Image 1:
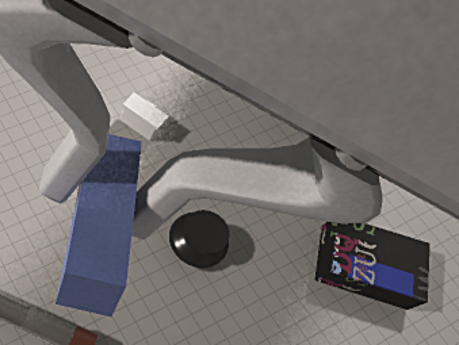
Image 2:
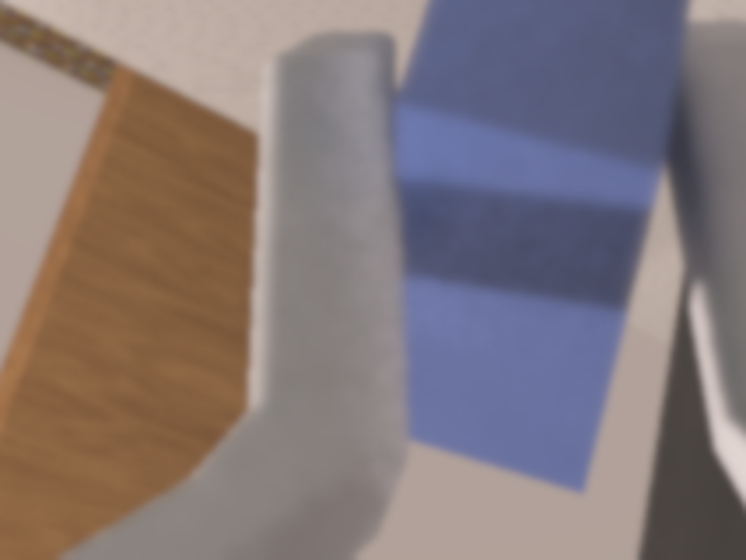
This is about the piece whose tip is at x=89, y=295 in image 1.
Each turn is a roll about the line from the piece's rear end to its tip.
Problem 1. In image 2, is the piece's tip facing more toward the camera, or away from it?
away
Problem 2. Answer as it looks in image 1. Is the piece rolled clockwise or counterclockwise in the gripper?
counterclockwise
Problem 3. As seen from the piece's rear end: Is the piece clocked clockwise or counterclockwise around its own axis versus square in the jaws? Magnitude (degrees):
18 degrees clockwise
